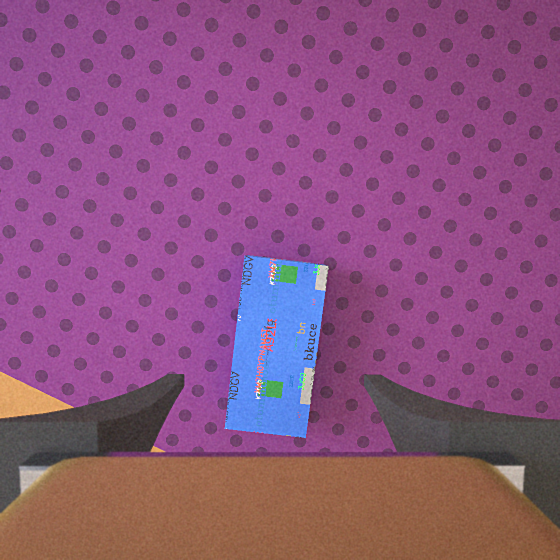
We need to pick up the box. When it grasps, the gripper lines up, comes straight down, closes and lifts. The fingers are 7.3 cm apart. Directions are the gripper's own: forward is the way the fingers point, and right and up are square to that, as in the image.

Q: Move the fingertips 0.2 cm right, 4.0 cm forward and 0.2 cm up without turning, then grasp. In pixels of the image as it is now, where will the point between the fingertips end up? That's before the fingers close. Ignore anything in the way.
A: [278, 349]

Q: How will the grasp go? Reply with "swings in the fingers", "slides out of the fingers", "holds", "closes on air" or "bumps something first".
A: closes on air

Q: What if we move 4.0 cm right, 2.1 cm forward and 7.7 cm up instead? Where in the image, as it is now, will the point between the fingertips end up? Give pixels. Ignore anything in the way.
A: [364, 196]

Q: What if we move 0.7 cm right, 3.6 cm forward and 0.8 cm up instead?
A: [288, 339]

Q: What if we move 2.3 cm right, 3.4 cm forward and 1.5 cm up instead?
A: [321, 327]

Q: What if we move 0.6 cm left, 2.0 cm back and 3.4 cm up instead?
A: [258, 303]

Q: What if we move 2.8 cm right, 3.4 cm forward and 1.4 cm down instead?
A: [331, 383]

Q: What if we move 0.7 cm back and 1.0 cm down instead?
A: [274, 411]
